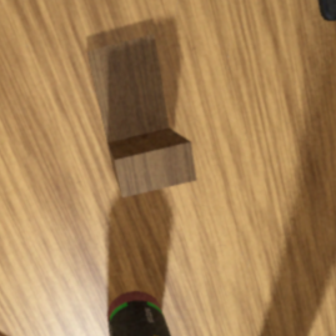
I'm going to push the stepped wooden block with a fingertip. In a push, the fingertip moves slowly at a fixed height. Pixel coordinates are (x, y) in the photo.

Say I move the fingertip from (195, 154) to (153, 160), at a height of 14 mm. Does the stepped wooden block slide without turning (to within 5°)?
No

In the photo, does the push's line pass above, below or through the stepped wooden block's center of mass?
Below it

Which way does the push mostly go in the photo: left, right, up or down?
left
